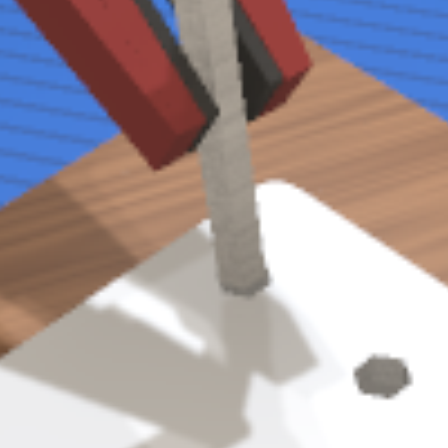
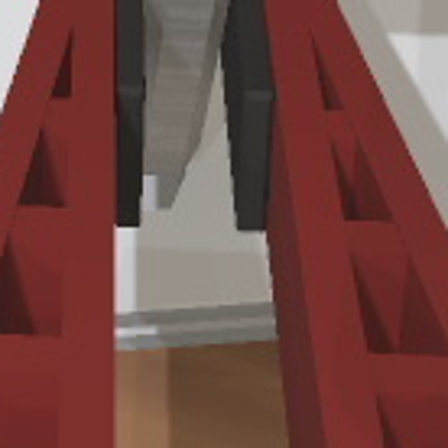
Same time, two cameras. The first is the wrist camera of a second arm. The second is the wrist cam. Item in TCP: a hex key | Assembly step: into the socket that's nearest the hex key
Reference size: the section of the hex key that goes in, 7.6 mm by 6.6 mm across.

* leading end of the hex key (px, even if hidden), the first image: (241, 271)
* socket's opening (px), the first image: (244, 277)
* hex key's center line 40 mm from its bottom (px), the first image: (207, 36)
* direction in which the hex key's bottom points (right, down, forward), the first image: [0.03, 0.59, 0.81]
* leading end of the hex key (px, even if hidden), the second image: (161, 145)
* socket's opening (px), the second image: (145, 175)
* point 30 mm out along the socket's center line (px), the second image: (155, 62)
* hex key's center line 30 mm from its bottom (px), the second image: (180, 26)
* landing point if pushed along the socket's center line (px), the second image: (159, 157)
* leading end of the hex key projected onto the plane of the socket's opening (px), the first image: (244, 289)
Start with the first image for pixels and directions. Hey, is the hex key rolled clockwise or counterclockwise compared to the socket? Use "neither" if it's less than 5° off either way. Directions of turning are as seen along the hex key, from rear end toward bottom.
clockwise
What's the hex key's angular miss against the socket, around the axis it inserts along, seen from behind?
7 degrees clockwise
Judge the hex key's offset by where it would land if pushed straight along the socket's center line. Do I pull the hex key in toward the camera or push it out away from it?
Push it out away from the camera, 2.5 mm.
